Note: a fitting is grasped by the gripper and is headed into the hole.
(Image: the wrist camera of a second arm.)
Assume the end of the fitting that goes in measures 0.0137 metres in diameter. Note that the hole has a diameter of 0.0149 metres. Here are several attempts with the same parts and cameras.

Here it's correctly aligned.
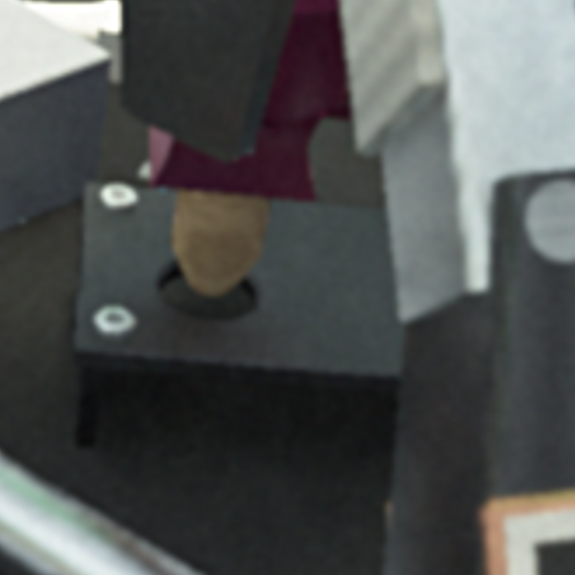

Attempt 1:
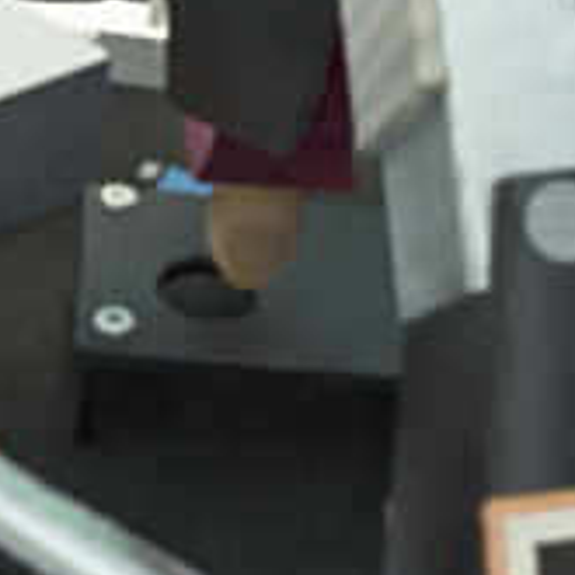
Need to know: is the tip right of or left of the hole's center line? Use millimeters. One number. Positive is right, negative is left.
5
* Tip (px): (245, 276)
